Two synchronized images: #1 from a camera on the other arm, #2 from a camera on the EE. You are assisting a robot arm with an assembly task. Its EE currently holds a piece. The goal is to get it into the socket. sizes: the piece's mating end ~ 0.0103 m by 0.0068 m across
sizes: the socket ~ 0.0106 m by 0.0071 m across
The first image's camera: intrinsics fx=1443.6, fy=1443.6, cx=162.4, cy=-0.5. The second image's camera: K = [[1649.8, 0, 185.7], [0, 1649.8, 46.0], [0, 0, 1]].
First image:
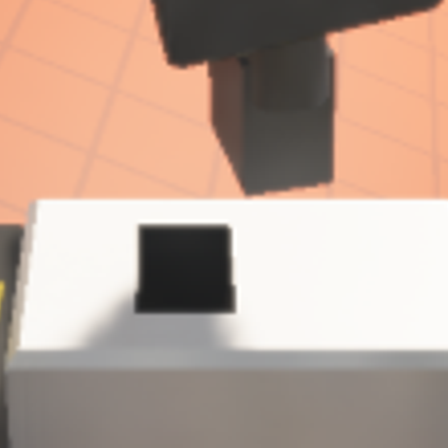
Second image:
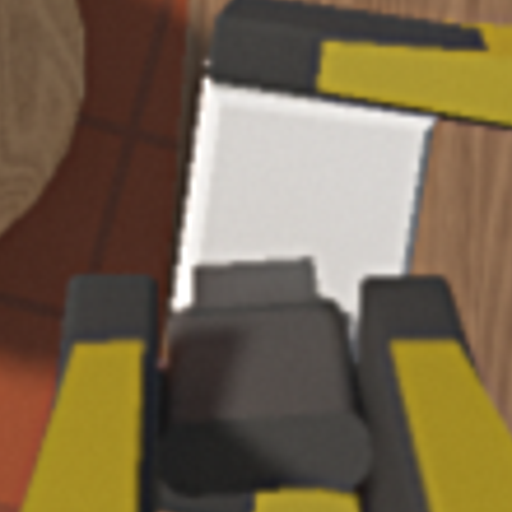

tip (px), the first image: (269, 156)
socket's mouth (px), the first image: (184, 266)
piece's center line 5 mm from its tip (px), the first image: (269, 99)
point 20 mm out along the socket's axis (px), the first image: (186, 35)
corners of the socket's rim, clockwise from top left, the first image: (139, 225), (228, 225), (234, 311), (137, 311)
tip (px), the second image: (255, 296)
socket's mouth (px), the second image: (286, 344)
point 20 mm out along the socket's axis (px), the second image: (301, 432)
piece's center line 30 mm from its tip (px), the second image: (264, 452)
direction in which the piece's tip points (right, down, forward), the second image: [0.02, -0.20, 0.98]
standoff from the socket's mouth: 7 mm
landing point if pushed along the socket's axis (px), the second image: (251, 270)
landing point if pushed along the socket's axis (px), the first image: (266, 234)

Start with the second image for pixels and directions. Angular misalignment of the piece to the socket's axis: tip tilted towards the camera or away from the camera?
towards

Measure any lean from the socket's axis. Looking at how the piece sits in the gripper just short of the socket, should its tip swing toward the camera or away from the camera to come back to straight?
Its tip should swing 1.9° away from the camera.

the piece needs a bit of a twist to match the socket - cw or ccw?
cw

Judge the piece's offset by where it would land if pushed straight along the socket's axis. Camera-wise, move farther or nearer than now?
Farther

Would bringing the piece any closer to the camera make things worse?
Yes

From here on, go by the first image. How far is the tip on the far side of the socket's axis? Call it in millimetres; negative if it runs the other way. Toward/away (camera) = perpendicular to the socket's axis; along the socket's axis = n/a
4

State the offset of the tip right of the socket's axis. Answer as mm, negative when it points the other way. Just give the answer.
6

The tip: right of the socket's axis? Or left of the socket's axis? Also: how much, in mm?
right, 6 mm
